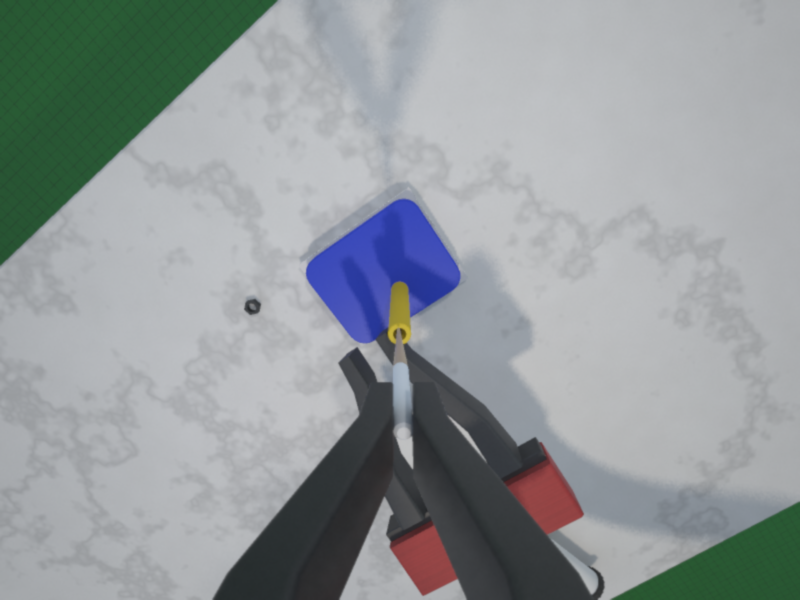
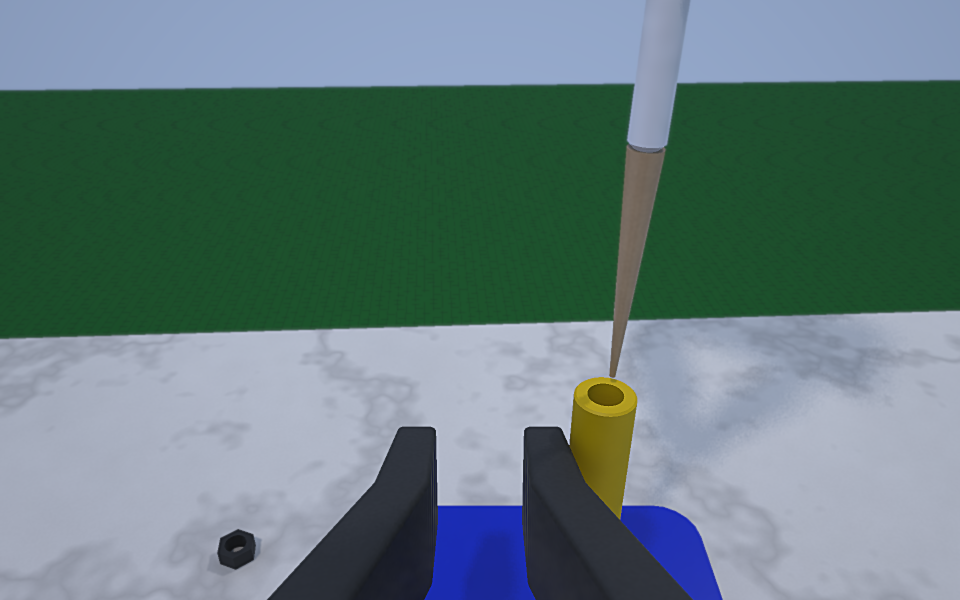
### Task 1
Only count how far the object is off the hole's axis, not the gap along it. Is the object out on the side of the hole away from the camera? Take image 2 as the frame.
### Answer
Yes
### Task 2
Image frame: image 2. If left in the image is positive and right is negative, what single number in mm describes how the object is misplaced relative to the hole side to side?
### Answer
-0.8 mm
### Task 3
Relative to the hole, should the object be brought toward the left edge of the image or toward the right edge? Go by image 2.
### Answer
It should be brought toward the left edge.
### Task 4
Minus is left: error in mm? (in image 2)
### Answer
0.8 mm
